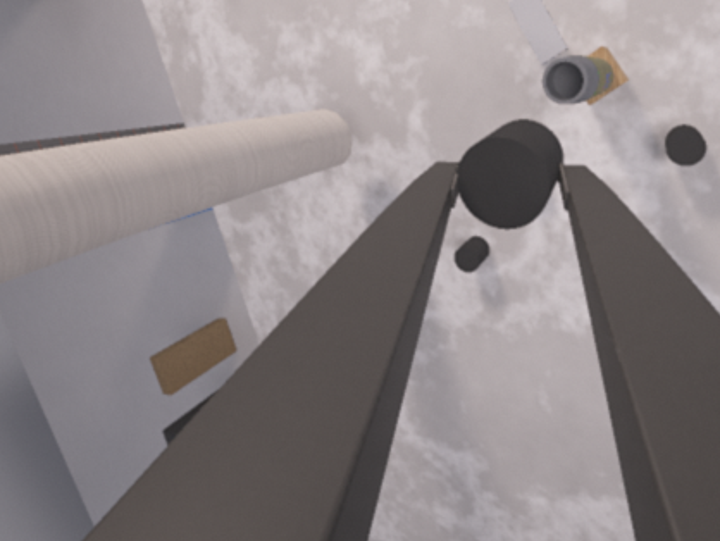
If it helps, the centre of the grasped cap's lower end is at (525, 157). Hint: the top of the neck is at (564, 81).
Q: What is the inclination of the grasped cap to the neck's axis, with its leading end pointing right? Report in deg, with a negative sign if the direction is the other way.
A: -4

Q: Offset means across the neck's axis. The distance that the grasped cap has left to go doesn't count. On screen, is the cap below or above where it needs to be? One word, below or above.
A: below

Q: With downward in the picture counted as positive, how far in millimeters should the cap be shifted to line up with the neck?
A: -24 mm

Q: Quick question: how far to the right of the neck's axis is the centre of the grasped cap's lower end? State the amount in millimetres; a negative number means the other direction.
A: 2

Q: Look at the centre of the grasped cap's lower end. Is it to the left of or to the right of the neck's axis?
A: right

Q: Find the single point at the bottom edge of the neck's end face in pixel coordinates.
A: (563, 103)

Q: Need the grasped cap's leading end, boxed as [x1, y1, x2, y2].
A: [487, 118, 564, 194]

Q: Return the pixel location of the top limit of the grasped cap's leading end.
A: (525, 118)

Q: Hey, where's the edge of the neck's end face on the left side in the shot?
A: (542, 80)

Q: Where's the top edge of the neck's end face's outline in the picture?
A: (565, 58)

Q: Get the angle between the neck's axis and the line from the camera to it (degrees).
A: 12

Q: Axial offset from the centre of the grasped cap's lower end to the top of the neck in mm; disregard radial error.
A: Can't tell exactly when looking along the axis: roughly 53 to 74 mm. A side view would help.

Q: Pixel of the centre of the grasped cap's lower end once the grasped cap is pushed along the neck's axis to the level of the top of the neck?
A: (566, 129)
